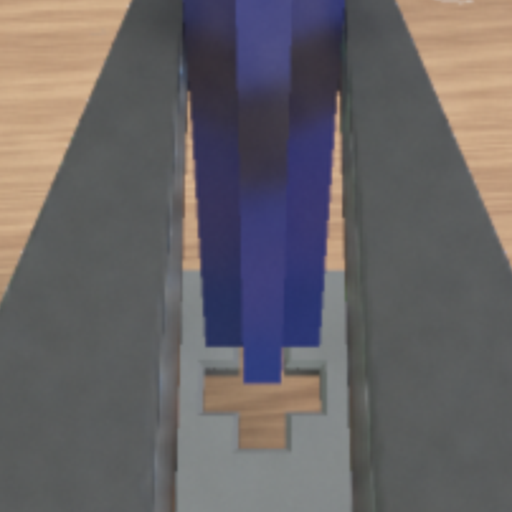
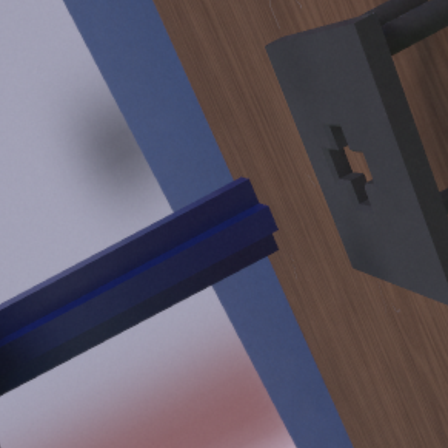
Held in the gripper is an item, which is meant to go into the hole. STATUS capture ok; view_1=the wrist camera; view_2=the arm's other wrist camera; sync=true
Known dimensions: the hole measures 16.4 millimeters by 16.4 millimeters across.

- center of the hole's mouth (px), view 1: (261, 387)
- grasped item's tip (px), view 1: (262, 329)
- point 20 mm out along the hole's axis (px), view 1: (261, 329)
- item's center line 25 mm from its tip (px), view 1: (262, 242)
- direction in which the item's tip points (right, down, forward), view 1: [0.00, 0.61, 0.79]
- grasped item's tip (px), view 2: (260, 213)
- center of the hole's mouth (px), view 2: (347, 168)
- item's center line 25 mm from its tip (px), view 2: (143, 274)
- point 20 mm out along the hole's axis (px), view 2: (254, 218)
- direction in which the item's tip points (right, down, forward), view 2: [0.89, -0.46, -0.03]
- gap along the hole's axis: 18.4 mm
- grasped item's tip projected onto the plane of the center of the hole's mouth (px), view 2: (346, 167)
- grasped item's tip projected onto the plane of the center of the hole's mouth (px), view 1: (262, 383)
